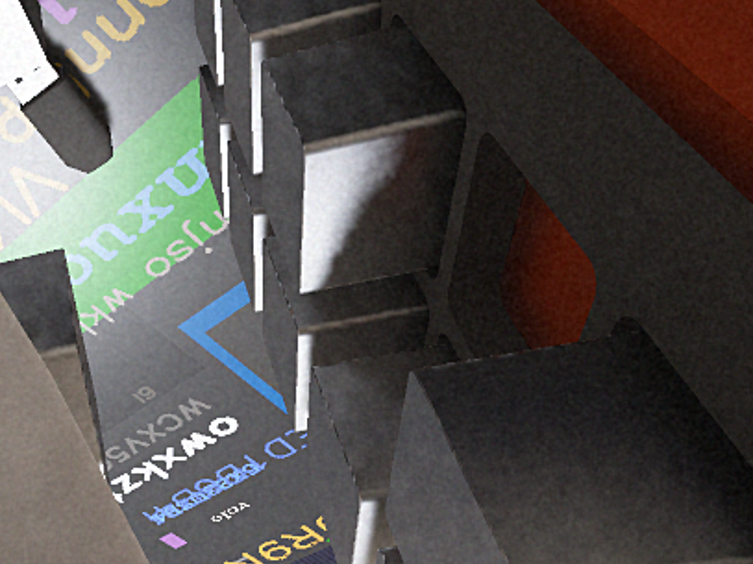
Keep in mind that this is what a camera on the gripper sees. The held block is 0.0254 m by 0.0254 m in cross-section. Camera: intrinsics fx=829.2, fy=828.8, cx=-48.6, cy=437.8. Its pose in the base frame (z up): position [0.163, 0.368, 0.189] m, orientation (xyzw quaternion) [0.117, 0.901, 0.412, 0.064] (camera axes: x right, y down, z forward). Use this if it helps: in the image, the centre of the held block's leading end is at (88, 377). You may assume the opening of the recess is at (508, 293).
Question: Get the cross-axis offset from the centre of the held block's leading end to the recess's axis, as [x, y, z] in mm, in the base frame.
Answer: [0.0, 2.3, -3.5]
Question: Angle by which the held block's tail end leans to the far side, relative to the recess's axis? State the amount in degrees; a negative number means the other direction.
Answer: -1
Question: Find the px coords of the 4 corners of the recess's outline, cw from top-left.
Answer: (482, 122), (602, 276), (533, 460), (445, 305)
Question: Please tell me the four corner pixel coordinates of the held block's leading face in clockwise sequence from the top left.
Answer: (63, 244), (96, 399), (115, 517), (78, 347)
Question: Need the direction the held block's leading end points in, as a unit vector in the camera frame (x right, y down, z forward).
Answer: [0.96, -0.19, -0.20]
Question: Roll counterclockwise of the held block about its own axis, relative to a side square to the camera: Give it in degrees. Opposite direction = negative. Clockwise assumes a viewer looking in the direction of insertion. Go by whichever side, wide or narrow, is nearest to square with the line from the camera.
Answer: -34
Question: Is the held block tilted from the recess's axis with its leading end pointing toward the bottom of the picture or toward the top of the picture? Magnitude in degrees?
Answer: 1 degree up
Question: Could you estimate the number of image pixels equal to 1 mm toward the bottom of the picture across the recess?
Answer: 8.5
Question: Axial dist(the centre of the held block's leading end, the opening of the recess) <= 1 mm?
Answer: no
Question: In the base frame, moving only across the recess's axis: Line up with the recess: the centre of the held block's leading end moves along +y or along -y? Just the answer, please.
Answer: +y
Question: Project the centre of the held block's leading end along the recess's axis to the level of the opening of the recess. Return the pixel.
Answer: (525, 297)
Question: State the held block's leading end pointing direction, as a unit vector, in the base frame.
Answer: [-1.00, -0.01, -0.03]
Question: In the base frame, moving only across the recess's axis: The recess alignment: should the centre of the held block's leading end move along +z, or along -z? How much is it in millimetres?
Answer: 3 mm -z
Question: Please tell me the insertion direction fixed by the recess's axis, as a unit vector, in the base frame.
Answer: [-1.00, -0.01, 0.00]
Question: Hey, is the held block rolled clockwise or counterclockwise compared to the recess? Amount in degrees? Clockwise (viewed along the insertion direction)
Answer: 11 degrees counterclockwise
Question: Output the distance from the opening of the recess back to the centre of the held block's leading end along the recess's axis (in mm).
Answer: 50
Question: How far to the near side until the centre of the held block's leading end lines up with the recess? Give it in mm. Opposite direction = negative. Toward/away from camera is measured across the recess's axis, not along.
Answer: -4
